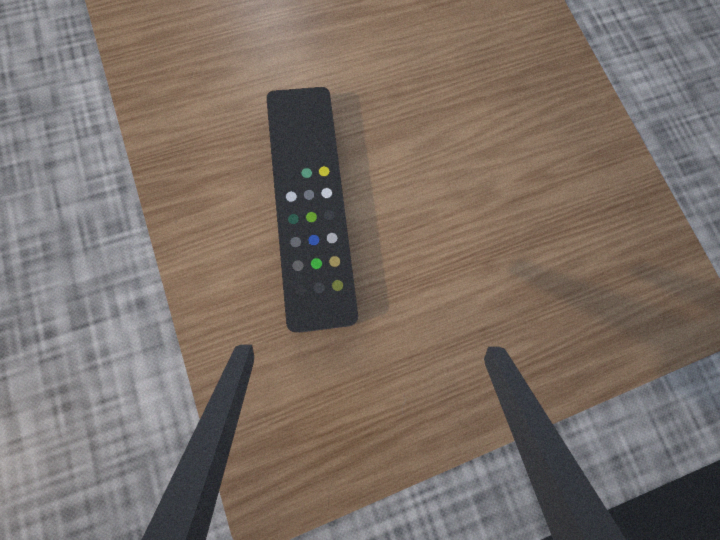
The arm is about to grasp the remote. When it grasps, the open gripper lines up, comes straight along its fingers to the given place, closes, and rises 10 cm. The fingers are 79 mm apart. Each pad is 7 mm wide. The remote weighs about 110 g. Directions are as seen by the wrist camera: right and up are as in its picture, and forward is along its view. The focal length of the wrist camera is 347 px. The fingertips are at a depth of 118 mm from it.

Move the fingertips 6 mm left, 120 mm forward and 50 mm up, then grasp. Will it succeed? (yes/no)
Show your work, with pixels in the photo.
Open fingertips: (298, 236) and (414, 238)
Their height above the table: 13 mm
Way in: a finger hits the remote at (297, 247).
Answer: no
